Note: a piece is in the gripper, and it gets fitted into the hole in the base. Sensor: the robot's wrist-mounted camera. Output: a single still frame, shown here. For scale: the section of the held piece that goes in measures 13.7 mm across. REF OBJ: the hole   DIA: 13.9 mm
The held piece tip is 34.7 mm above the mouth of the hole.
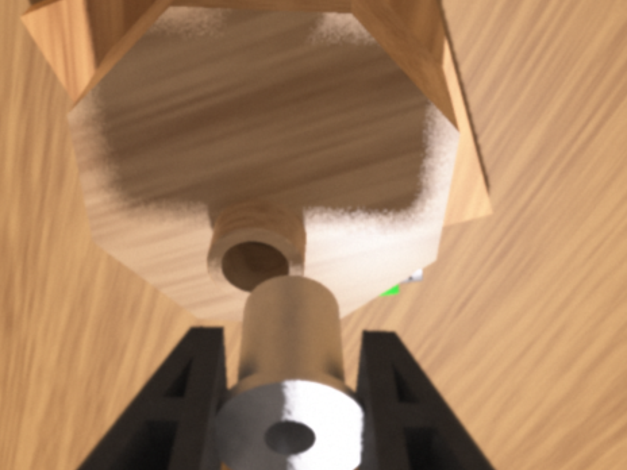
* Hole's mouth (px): (255, 268)
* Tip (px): (291, 313)
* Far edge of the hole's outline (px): (252, 293)
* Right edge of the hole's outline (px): (289, 272)
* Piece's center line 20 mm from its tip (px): (290, 422)
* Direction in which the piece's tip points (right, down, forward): [0.01, -0.56, 0.83]
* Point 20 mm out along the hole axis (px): (243, 340)
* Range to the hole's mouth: 14.1 cm
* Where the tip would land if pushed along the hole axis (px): (303, 179)
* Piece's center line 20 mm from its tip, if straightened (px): (281, 430)
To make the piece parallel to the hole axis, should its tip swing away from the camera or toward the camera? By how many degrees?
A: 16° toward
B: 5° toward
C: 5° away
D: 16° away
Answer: B
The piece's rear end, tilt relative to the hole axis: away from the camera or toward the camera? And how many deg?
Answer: Toward, 5°
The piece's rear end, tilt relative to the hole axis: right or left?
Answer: Right
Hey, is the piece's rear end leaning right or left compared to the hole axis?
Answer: Right
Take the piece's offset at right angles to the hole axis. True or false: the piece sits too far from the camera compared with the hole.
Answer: False
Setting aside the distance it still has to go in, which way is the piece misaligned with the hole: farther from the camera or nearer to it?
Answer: Nearer
